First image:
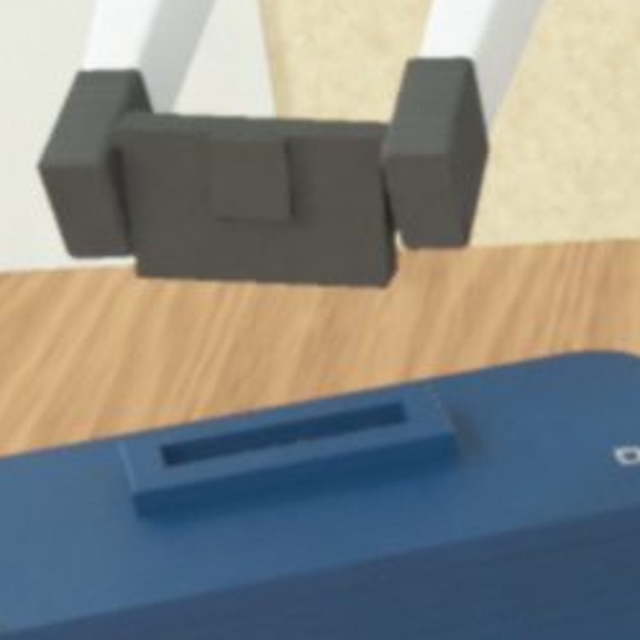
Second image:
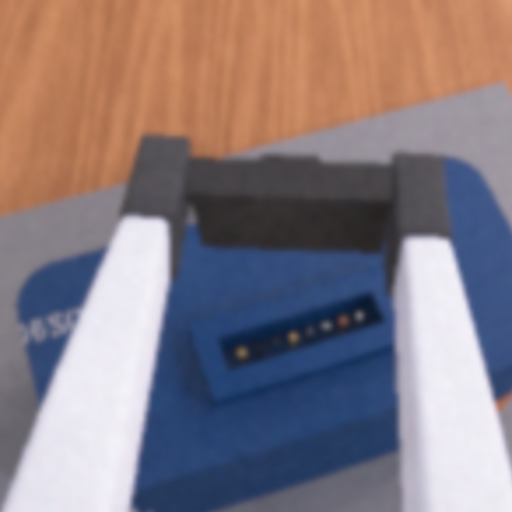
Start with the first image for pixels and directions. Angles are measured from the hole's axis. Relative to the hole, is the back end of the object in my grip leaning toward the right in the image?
Yes
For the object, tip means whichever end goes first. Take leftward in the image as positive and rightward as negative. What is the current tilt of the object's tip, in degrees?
4°
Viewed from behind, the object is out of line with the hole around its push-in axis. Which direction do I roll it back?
Counterclockwise
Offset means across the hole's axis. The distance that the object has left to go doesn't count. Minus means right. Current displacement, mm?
-0.8 mm
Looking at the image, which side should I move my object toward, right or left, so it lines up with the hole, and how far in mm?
Left, 0.8 mm
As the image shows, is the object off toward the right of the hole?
Yes
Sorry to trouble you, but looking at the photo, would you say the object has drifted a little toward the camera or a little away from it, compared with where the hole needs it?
toward
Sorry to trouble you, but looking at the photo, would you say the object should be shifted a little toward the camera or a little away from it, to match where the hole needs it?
away
